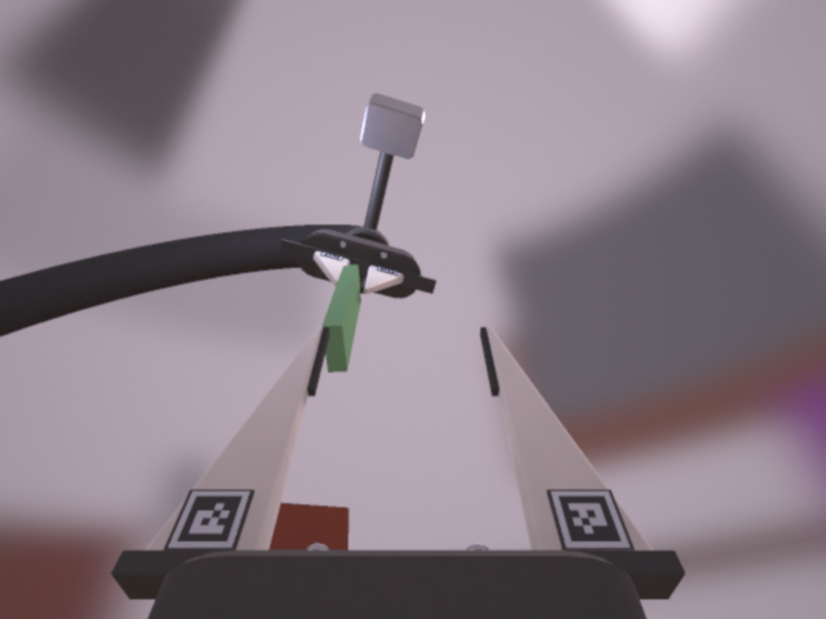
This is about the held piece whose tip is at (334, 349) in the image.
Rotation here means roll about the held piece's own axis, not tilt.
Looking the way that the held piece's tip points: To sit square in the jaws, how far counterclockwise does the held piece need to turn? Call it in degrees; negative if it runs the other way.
+18.3
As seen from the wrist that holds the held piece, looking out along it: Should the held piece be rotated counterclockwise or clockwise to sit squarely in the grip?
Counterclockwise
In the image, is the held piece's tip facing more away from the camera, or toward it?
Toward
